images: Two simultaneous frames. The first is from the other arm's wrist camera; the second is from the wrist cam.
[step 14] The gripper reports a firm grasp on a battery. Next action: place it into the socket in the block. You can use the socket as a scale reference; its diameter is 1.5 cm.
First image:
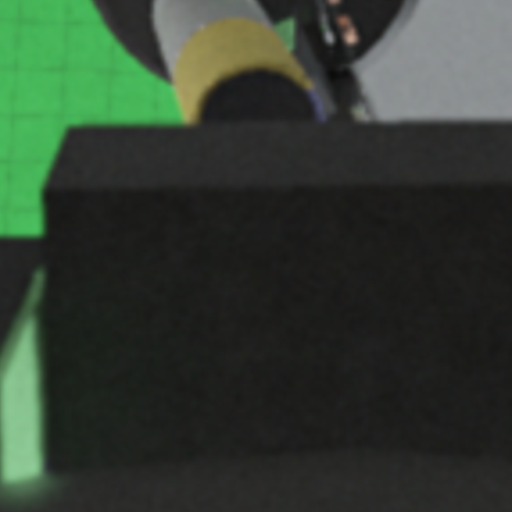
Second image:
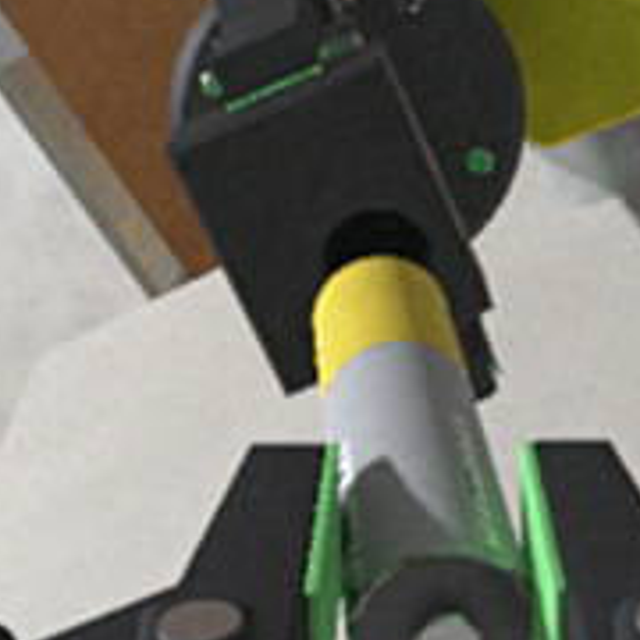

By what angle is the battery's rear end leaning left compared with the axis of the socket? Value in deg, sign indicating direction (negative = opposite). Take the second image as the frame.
-4.2
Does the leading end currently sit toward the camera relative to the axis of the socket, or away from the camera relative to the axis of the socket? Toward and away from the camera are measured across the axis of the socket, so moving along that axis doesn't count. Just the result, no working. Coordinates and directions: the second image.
Toward
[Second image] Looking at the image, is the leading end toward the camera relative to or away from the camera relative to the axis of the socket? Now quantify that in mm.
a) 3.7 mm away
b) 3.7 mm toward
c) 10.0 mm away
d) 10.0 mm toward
b
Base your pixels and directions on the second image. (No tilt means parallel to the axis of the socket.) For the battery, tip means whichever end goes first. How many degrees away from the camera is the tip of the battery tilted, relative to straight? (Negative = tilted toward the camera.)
-7.1°
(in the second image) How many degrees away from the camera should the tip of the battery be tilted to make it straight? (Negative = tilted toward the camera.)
7.1°
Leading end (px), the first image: [258, 126]
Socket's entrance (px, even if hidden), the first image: [223, 251]
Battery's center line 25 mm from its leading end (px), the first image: [226, 60]
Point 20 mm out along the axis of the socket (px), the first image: [225, 169]
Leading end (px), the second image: [380, 315]
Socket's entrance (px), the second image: [377, 263]
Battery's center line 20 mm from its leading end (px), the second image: [400, 413]
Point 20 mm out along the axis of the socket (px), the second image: [379, 318]
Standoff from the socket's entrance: 29.0 mm
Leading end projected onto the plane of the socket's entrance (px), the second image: [376, 237]
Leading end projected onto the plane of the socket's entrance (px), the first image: [263, 234]
